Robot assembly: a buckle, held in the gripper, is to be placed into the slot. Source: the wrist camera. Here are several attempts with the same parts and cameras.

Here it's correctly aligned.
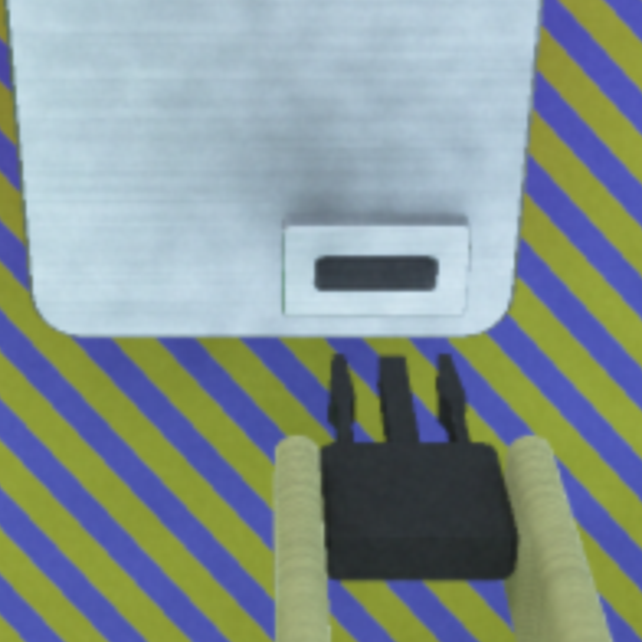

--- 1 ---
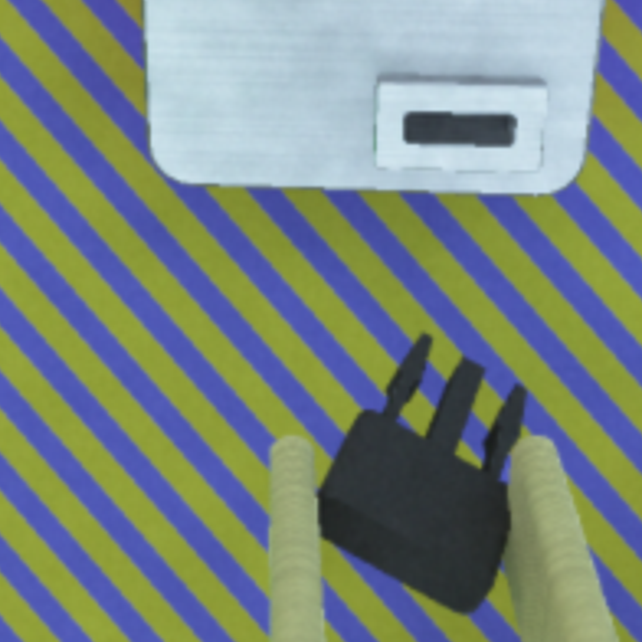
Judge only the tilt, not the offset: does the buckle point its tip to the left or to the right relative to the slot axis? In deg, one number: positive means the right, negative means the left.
13.7
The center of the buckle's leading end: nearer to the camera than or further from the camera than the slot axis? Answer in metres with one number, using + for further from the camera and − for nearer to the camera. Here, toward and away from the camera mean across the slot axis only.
0.0107
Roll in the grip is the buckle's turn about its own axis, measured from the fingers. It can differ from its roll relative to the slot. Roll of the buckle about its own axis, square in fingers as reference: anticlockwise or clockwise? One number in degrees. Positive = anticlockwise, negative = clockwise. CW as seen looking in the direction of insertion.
-23.1
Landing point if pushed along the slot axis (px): [449, 187]
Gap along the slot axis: 0.0629 m

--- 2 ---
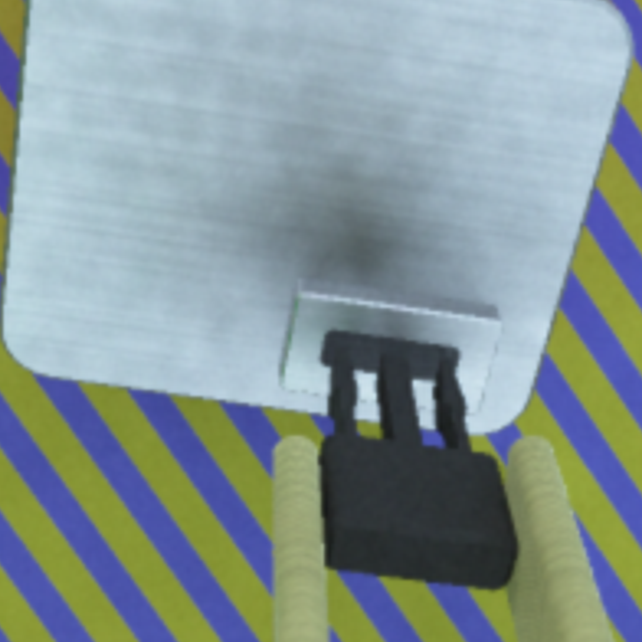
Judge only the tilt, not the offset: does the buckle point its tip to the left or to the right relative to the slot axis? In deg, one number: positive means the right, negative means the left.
0.0
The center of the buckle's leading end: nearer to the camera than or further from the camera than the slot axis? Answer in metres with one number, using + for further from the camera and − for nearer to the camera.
0.0001
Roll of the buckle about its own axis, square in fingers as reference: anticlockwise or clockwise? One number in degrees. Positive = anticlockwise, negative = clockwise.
-9.3
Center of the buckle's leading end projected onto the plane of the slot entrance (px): [389, 357]
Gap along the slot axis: 0.0031 m

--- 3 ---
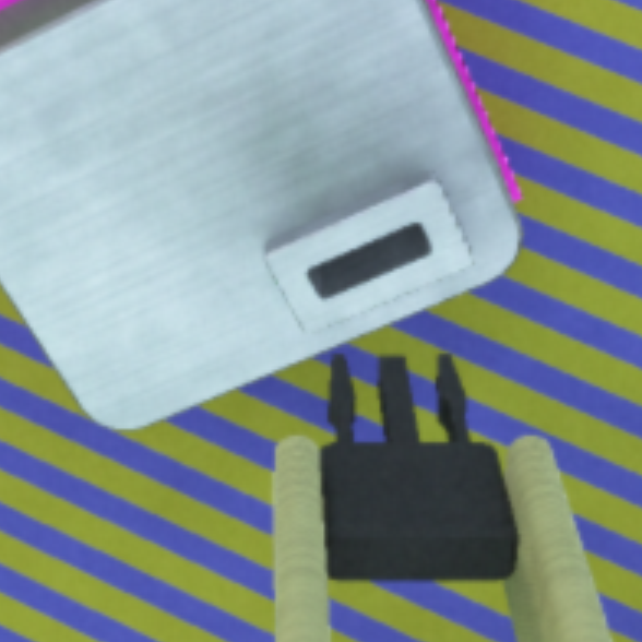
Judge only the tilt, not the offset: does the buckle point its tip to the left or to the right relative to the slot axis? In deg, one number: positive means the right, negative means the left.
0.0
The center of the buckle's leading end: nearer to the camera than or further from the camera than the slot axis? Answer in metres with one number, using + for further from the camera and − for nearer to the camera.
0.0035
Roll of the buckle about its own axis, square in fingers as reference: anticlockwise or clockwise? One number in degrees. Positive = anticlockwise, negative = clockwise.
0.0
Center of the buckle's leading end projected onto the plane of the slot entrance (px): [377, 280]
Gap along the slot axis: 0.0265 m

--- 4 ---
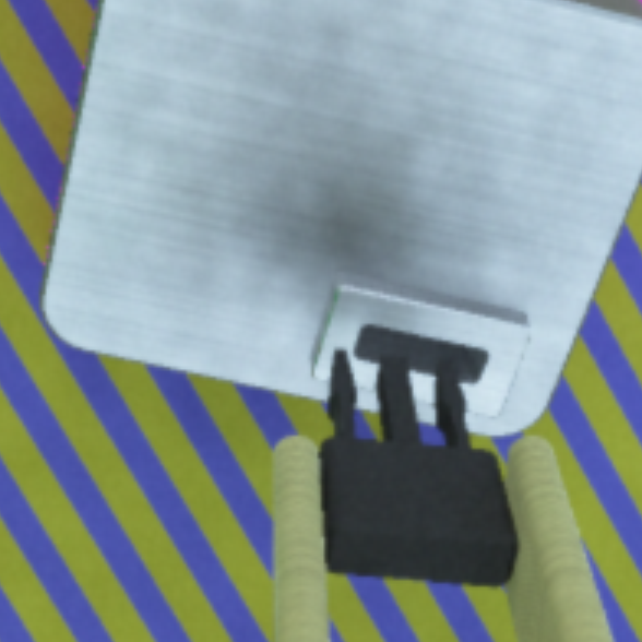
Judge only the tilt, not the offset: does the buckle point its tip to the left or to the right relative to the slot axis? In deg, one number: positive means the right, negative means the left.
0.0
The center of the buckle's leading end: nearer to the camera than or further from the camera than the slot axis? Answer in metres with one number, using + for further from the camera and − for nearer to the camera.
-0.0037
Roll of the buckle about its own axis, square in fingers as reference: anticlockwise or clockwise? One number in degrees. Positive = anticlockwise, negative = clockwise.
-6.2
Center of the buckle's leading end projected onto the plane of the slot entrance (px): [385, 338]
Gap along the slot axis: 0.0086 m

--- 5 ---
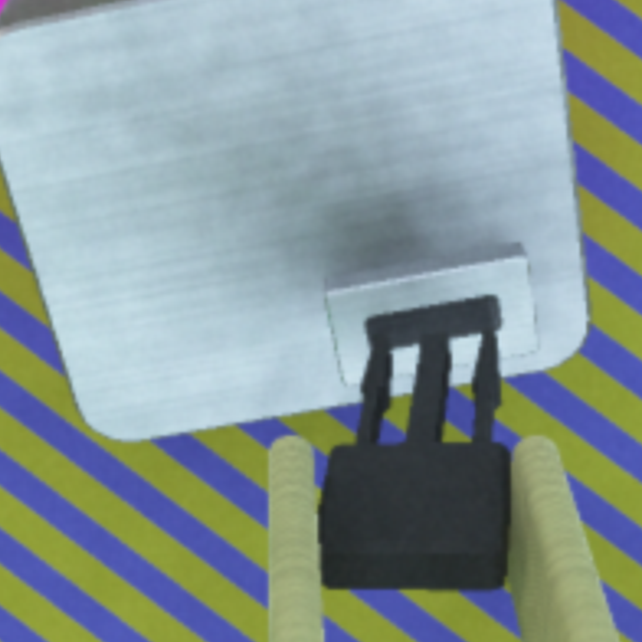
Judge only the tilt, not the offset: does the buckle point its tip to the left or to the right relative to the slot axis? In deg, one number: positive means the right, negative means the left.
12.4
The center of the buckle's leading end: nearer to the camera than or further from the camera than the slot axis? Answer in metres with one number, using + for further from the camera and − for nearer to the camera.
-0.0022
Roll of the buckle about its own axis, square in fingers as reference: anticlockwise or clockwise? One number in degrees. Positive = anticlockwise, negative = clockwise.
11.0
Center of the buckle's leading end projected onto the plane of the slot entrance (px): [429, 310]
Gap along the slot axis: 0.0098 m
